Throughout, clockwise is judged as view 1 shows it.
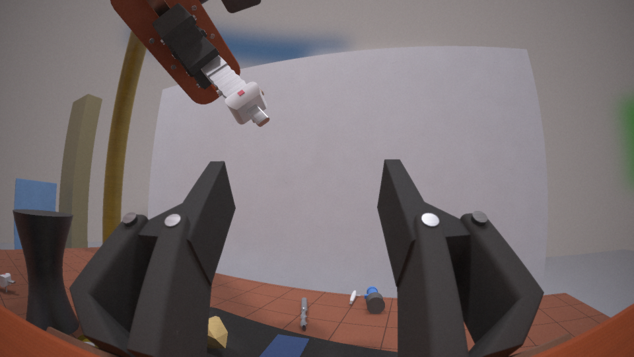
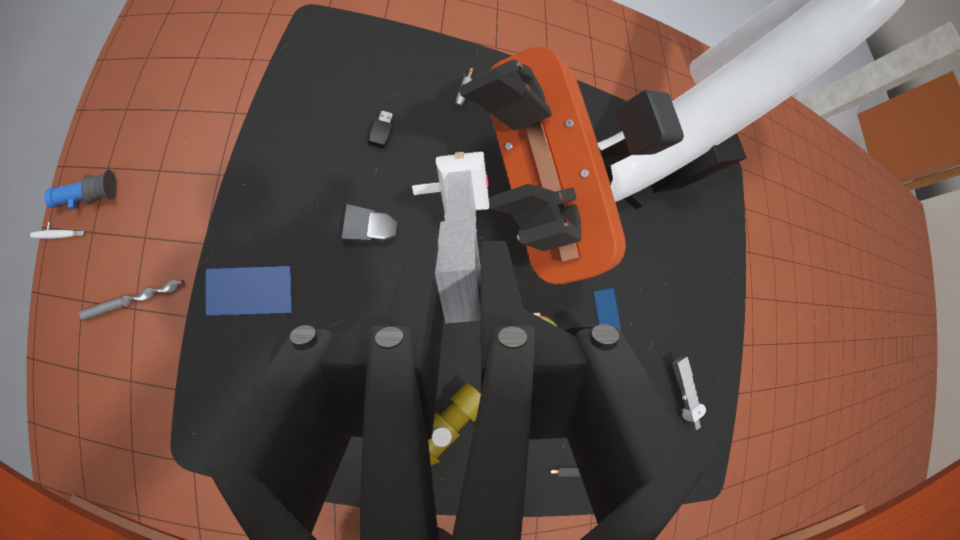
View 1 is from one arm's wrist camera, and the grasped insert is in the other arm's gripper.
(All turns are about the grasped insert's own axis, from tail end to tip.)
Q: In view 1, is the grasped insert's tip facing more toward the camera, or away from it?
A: toward
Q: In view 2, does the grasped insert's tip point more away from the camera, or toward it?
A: away
